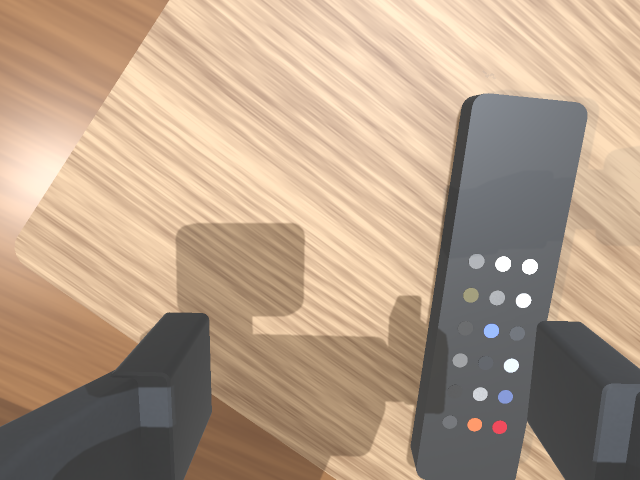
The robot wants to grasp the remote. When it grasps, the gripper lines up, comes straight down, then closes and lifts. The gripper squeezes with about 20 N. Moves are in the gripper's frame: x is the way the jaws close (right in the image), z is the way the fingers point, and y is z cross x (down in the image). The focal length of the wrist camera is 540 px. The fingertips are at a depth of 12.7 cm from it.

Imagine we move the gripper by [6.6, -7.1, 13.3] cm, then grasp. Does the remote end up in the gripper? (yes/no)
yes

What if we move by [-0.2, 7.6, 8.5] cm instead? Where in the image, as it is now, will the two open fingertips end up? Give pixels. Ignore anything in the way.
[254, 446] and [434, 450]

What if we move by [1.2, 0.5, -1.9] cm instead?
[247, 433] and [621, 443]

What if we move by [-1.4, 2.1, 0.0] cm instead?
[155, 445] and [463, 453]
